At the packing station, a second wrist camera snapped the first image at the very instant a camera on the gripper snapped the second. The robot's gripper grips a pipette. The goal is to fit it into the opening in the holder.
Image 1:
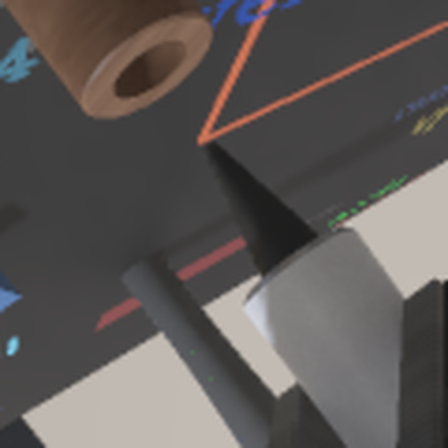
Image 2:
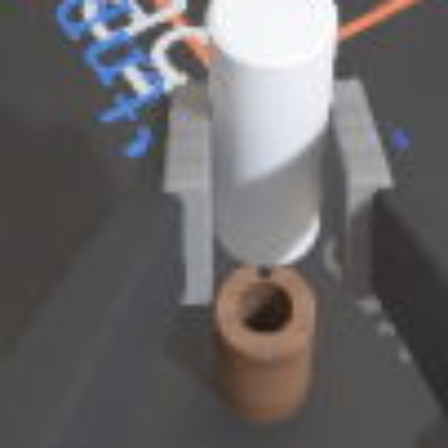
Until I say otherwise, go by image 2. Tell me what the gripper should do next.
It's lined up and straight, so slide it straight in.
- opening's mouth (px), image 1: [150, 69]
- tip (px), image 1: [209, 146]
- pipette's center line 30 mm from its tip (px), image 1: [349, 336]
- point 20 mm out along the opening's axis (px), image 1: [247, 201]
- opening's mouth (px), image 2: [265, 307]
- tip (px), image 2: [264, 275]
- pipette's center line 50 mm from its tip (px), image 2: [269, 109]
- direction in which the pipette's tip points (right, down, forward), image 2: [-0.02, 0.70, 0.71]
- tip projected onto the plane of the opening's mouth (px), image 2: [264, 306]
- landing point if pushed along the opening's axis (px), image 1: [152, 69]
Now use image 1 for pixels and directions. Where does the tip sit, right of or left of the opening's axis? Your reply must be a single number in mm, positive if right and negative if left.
0
